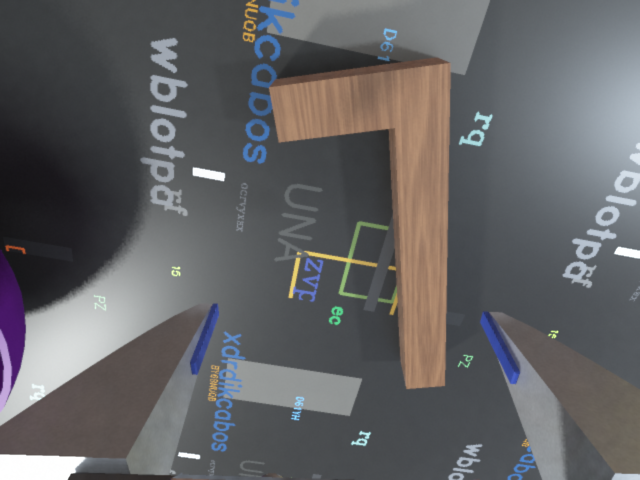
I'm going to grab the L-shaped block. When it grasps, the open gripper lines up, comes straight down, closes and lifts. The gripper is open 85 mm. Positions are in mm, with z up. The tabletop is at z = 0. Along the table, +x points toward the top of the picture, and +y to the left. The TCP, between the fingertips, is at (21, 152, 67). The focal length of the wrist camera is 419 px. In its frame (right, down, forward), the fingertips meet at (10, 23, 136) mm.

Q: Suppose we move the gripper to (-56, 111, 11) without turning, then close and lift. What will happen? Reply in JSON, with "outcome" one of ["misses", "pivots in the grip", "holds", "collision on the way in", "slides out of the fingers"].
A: {"outcome": "holds"}

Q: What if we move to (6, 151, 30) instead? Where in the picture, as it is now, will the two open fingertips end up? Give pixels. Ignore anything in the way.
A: (247, 280) and (449, 286)

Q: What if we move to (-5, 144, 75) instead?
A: (247, 383) and (498, 390)

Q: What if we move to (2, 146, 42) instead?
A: (253, 306) and (467, 312)

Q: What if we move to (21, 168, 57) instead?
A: (181, 288) and (426, 296)

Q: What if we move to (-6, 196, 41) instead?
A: (136, 319) and (342, 325)

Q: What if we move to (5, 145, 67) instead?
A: (244, 345) and (493, 352)

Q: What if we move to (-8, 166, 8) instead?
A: (225, 279) and (402, 284)

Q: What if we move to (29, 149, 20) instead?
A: (249, 221) and (455, 227)
